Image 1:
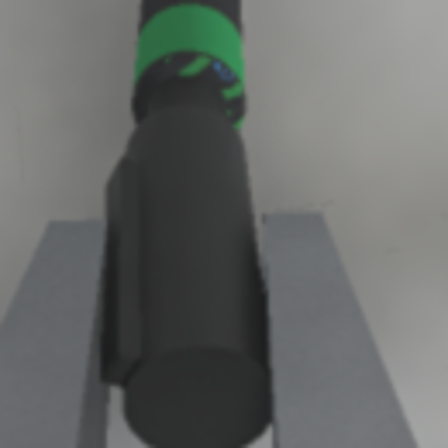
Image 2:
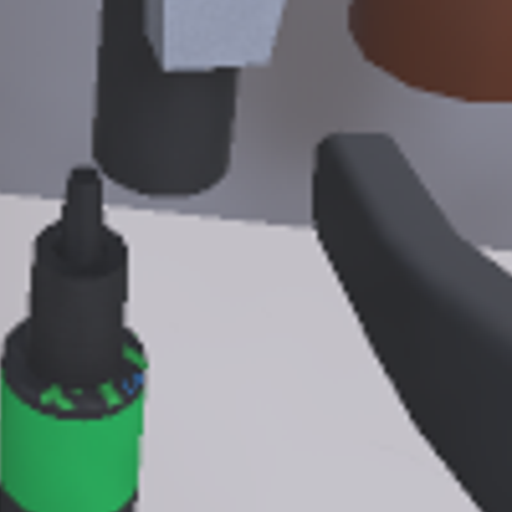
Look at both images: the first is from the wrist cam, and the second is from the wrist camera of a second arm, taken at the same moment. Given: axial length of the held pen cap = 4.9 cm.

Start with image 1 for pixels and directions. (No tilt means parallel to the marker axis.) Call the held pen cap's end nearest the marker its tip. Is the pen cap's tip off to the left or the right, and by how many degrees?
The left, 3°

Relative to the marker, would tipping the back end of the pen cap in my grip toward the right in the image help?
No

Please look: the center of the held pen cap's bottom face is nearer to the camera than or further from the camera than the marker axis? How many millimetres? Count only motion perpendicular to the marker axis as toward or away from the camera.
nearer, 9.0 mm

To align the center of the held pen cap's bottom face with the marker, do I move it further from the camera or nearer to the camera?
further

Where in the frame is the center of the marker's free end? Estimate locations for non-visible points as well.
(186,203)

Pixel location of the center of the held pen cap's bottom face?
(185,157)

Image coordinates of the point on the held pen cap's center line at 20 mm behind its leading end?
(190,243)

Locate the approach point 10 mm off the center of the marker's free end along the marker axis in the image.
(185,244)

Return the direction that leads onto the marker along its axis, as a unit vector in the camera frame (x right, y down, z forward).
[-0.02, -0.66, 0.75]

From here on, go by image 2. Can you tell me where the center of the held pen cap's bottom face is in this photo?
(160,154)

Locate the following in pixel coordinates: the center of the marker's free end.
(85,175)

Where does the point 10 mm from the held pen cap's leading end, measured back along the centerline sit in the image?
(166,85)

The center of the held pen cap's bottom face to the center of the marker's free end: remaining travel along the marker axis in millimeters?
2.5 mm

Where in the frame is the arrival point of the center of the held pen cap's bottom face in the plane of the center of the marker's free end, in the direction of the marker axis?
(158,171)

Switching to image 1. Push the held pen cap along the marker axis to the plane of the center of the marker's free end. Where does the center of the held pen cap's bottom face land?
(185,148)
